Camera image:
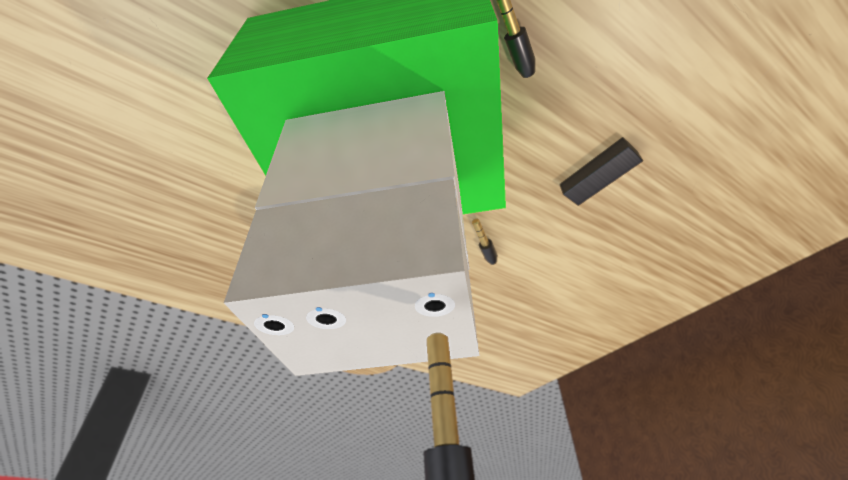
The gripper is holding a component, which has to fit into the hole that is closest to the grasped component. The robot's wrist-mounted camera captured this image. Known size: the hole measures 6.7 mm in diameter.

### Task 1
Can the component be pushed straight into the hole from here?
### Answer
Not yet. Swing the component's rear end 4.3 degrees closer to the camera, pivoting on its tip. Then push it straight in.
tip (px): [437, 335]
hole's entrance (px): [434, 305]
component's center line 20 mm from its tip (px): [443, 408]
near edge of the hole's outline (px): [434, 299]
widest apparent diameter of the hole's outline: 22 px
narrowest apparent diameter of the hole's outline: 12 px
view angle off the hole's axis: 57.2 degrees
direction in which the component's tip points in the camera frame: [-0.06, -0.79, 0.61]
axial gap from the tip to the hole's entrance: 10 mm
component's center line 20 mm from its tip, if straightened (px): [440, 406]
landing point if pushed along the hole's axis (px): [435, 305]
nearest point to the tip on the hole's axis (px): [436, 335]
